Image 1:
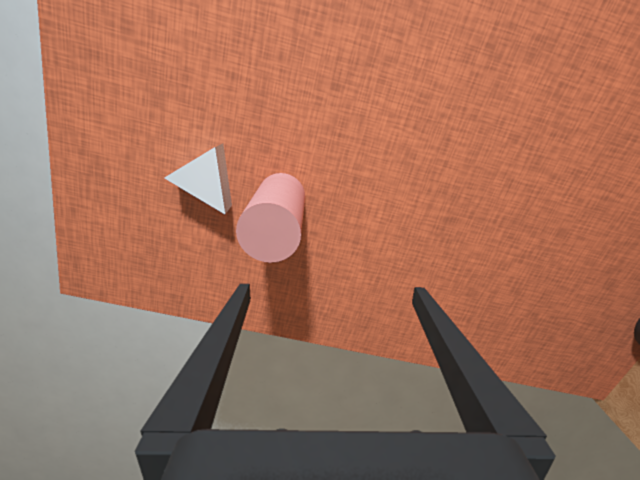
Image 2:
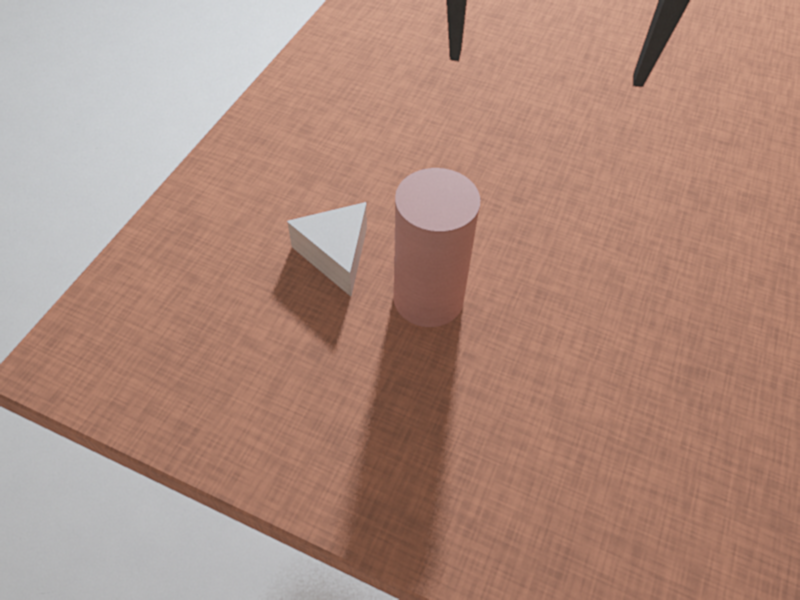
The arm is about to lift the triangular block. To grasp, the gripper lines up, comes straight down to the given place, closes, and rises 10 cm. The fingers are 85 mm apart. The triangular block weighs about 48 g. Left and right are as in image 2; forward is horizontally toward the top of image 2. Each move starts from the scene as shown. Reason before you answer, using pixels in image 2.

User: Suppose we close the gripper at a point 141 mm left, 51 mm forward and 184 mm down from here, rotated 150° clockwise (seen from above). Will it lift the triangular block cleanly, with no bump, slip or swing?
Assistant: Open fingertips: [247, 242] and [358, 216]
Their height above the table: 16 mm
Way in: a finger hits the triangular block at [363, 208].
Answer: No

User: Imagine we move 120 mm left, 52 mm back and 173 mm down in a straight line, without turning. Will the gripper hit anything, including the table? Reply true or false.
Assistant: Path of the gripper's tip: [545, 68] to [321, 339]
Height above the table: 201 mm to 27 mm
Nothing is in the way.
Answer: false

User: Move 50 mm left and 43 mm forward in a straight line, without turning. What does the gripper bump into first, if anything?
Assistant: Path of the gripper's tip: [545, 68] to [441, 15]
Height above the table: 201 mm to 201 mm
Nothing is in the way.
Answer: Nothing

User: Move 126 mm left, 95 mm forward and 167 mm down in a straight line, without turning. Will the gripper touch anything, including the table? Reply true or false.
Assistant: Path of the gripper's tip: [545, 68] to [326, 170]
Height above the table: 201 mm to 33 mm
Nothing is in the way.
Answer: false
